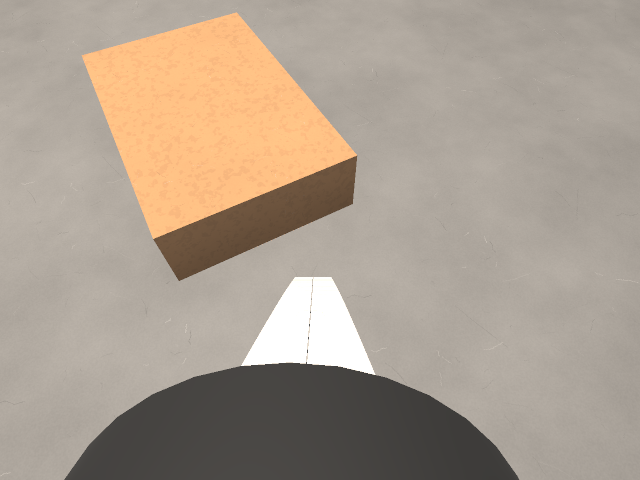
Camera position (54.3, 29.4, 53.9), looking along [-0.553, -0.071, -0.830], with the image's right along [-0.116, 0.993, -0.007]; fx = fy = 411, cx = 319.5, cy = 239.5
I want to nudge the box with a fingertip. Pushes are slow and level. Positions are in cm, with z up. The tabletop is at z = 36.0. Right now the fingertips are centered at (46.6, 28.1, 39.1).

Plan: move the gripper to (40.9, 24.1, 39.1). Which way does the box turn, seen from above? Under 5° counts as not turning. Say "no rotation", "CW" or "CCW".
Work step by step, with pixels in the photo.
The push goes from (313, 282) to (246, 171).
In the photo, it goes mostly up.
The center of mass is at (212, 126). Projected to the push's height, it's at (207, 109).
The push's line passes through the center of mass.
Pushing up, through the center of mass, slides it with almost no turn.
Answer: no rotation

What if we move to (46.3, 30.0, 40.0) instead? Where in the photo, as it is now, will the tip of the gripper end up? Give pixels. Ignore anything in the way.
(363, 270)

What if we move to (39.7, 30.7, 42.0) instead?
(391, 116)

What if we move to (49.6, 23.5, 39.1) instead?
(180, 340)

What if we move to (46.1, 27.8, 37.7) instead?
(308, 287)

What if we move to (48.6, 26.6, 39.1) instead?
(268, 325)
